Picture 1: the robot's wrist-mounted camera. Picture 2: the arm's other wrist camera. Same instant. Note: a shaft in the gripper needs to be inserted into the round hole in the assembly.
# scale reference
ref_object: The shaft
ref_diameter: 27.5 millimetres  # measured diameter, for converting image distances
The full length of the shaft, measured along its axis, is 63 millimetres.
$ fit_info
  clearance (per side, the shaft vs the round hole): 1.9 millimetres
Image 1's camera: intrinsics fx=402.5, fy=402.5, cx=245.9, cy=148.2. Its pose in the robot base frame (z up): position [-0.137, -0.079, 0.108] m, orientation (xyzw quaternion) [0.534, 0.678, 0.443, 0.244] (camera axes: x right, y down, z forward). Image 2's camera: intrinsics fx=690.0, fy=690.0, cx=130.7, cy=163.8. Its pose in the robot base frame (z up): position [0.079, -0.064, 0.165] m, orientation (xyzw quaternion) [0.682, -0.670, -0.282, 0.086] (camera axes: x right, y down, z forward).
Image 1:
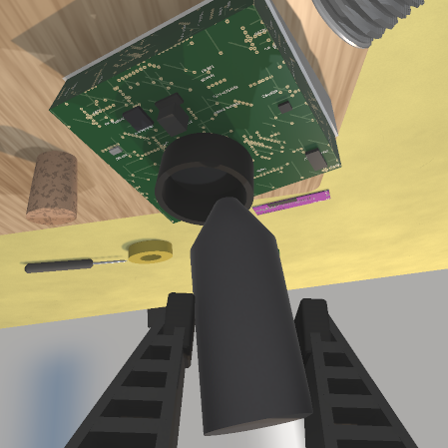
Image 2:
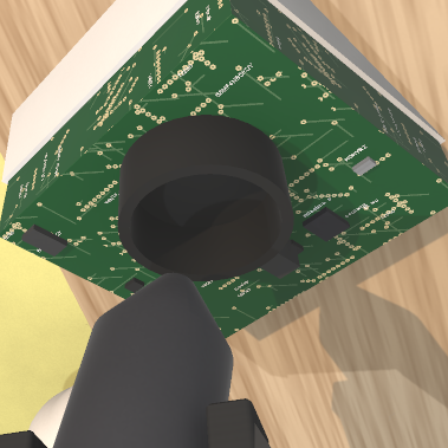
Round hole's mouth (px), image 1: (204, 196)
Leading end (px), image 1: (226, 203)
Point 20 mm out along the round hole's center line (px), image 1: (198, 243)
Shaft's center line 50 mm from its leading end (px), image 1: (250, 364)
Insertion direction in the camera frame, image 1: [0.01, -0.69, 0.73]
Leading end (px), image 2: (176, 286)
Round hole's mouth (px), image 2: (205, 228)
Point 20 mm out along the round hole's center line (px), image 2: (212, 309)
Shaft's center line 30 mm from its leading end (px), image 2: (146, 414)
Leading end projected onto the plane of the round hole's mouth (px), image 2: (175, 255)
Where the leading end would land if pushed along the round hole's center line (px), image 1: (228, 185)
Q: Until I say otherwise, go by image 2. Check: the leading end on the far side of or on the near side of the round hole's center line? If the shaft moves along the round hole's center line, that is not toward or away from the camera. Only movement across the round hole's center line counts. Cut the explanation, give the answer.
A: Far side
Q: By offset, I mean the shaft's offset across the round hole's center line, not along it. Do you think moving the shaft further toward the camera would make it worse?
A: No
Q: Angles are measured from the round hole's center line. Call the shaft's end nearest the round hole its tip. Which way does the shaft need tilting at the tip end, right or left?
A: Left
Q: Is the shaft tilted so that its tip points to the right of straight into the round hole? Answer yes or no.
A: yes
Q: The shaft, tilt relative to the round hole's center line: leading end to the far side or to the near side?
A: Far side
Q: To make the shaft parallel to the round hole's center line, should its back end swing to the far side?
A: Yes
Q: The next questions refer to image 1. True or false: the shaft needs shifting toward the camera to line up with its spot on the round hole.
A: False
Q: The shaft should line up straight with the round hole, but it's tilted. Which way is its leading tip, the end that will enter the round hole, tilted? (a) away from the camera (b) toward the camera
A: b
